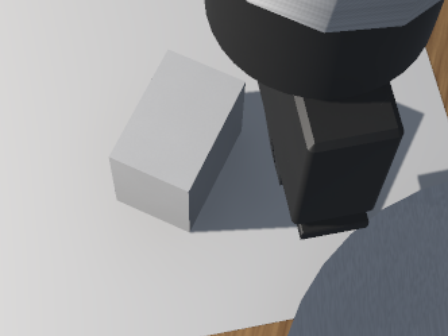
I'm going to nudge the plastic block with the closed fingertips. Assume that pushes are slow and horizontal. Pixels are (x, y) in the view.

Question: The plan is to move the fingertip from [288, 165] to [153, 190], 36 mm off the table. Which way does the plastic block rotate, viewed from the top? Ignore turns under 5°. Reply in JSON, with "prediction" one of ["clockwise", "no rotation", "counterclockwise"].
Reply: {"prediction": "clockwise"}

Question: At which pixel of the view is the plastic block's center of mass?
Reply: [179, 142]

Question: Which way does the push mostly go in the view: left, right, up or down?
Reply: left
